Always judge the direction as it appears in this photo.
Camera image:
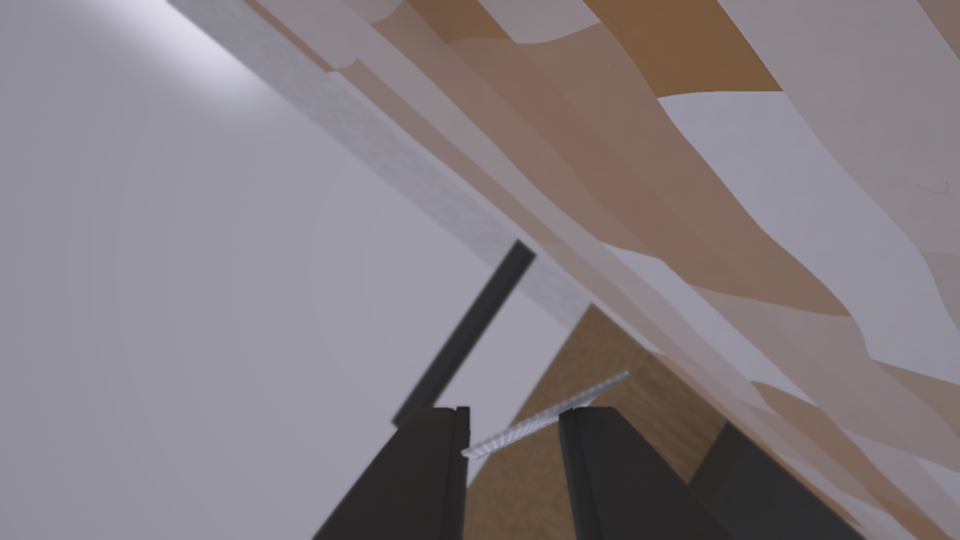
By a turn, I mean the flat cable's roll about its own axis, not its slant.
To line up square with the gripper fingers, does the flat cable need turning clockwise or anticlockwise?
clockwise
